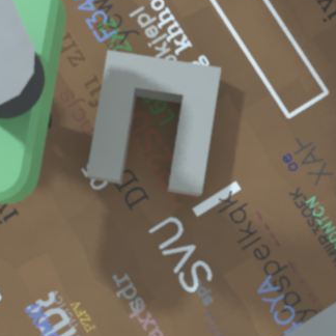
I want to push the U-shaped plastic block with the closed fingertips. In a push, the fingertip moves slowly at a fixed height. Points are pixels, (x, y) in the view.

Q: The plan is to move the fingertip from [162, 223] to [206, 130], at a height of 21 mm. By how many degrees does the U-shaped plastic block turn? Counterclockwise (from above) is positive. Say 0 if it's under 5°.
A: 33
